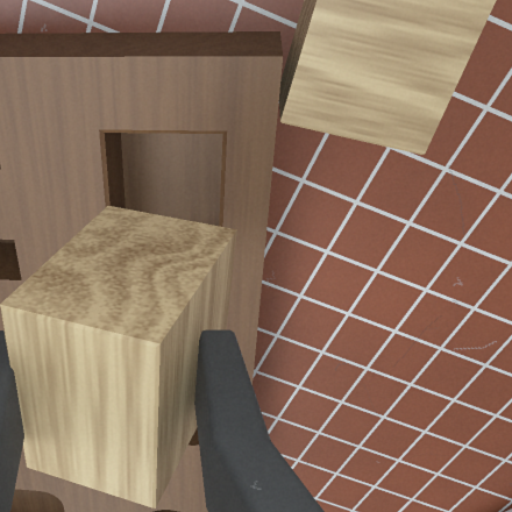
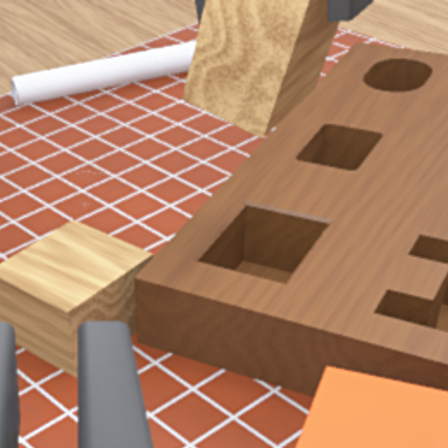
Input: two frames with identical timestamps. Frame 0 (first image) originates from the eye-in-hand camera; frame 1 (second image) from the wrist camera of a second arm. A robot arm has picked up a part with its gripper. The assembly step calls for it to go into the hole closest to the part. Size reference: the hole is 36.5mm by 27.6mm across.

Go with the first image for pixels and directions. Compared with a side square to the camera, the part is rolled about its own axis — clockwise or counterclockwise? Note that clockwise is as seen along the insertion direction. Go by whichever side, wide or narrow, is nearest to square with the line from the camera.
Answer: counterclockwise
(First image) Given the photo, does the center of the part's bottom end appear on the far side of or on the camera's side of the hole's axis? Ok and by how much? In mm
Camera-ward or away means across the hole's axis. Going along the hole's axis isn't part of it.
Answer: 3.9 mm to the camera's side
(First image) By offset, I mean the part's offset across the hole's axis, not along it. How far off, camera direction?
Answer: 3.9 mm too close to the camera.
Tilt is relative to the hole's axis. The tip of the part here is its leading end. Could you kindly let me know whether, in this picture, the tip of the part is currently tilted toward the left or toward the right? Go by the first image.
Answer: The tip is tilted toward the right.
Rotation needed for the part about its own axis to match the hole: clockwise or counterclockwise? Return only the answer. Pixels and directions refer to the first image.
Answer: counterclockwise
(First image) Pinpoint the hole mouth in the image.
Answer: (163, 209)
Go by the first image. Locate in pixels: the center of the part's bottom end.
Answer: (168, 297)
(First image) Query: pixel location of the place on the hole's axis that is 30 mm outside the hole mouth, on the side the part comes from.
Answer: (148, 270)
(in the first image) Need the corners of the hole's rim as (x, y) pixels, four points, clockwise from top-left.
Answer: (103, 134), (222, 135), (216, 276), (114, 272)
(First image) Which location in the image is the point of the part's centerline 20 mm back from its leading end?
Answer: (127, 354)
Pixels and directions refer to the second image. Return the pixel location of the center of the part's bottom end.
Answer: (250, 95)
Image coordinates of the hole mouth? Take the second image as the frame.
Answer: (264, 239)
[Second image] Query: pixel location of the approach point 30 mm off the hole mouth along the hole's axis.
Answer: (271, 146)
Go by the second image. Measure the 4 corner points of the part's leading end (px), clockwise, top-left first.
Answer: (184, 100), (239, 55), (312, 89), (261, 138)
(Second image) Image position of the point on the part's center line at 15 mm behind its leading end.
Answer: (266, 42)
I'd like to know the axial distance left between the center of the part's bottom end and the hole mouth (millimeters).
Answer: 44.6
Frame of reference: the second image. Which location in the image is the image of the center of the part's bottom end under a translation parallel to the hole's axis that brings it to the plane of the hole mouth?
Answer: (242, 239)
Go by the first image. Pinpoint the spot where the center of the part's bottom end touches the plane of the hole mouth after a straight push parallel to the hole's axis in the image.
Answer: (188, 200)
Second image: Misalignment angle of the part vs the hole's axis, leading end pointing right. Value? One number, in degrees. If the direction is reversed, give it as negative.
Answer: -13
